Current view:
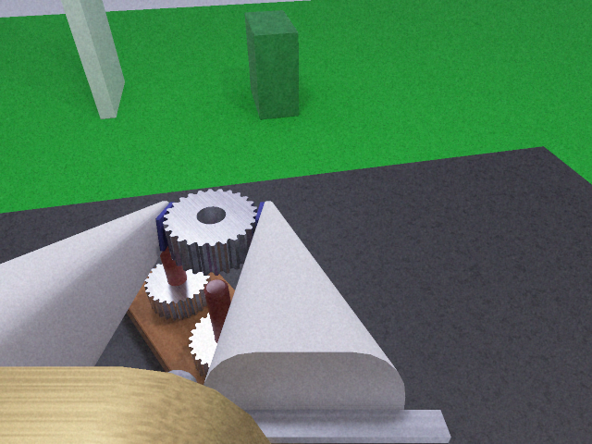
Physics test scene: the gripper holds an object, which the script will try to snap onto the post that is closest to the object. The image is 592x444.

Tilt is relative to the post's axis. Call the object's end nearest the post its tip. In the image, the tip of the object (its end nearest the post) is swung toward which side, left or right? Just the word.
left
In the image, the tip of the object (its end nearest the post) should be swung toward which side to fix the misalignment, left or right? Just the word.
right
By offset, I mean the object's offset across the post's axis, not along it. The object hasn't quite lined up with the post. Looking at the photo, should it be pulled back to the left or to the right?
It should be pulled back to the left.
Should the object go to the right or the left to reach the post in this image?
The left
